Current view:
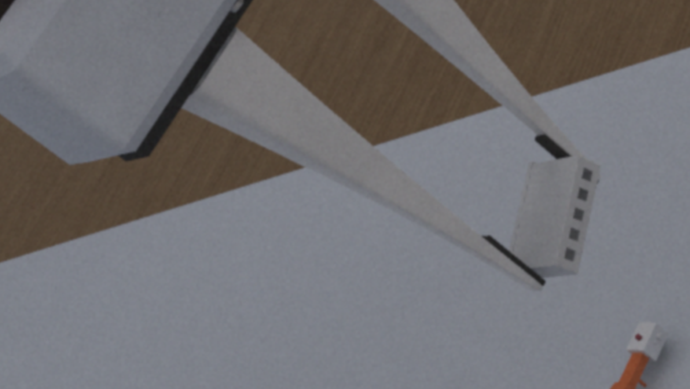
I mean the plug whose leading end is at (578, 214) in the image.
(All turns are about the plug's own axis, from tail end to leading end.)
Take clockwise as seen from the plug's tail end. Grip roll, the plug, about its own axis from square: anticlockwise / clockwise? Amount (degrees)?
clockwise, 16°
